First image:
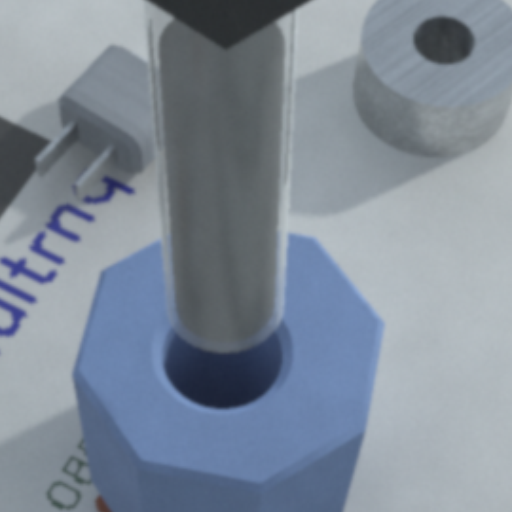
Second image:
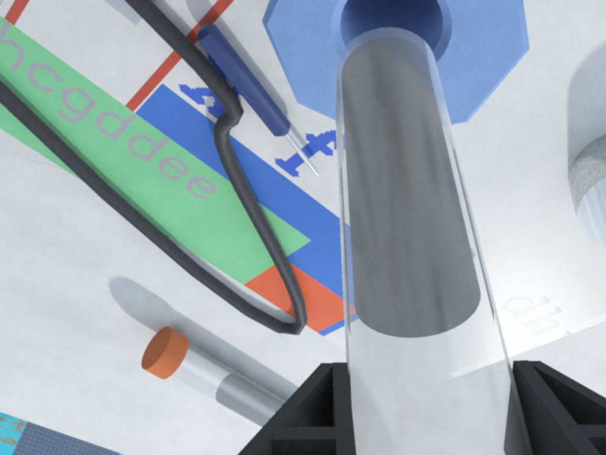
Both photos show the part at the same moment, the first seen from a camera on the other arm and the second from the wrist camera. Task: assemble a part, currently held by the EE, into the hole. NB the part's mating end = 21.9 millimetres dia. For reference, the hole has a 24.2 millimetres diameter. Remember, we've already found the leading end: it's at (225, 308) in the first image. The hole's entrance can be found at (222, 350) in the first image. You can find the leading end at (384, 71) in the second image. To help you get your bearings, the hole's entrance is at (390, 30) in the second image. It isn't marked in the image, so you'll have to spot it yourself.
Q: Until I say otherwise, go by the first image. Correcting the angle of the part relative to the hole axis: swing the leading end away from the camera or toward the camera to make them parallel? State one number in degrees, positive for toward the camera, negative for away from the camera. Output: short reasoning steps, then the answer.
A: If it were straight, the part would be seen about 31° from end-on
It's seen about 38° from end-on
Its rear end leans 38 - 31 = 7° away from the camera, so its leading end points toward the camera
Final answer: -7
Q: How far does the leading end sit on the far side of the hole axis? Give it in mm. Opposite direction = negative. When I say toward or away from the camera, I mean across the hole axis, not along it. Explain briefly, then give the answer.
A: The first image: leading end at (225, 308), hole at (222, 350)
The second image: leading end at (384, 71), hole at (390, 30)
Let g be the gap along the axis, d the offset away from the first image's camera, and s the offset to the right in the first image
s ≈ 0.2 mm
In the first image it looks 7.9 mm out along the axis: 0.48 g + 0.88 d = 7.9
In the second image it looks -0.6 mm across the axis (right is positive): 0.96 d - 0.28 s = -0.6
Solving: g = 17.5 mm, d = -0.6 mm
Final answer: -0.6
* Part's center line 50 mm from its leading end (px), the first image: (222, 107)
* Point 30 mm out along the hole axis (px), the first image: (225, 268)
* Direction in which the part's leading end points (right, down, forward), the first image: [0.03, 0.51, 0.86]
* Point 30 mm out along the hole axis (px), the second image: (384, 105)
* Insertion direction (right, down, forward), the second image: [0.14, -0.72, 0.68]
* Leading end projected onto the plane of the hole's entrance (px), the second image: (387, 30)
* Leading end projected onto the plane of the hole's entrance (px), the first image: (223, 353)
